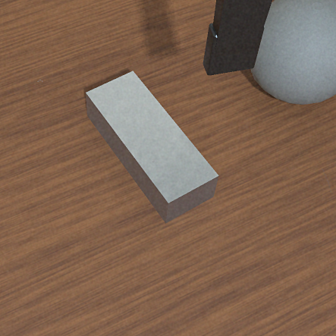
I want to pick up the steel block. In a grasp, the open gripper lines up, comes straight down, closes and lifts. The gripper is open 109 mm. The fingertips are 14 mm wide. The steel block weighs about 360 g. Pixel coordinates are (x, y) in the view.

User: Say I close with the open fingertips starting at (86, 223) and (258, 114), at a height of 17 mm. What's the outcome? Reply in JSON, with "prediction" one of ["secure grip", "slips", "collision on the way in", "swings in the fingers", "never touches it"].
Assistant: {"prediction": "secure grip"}
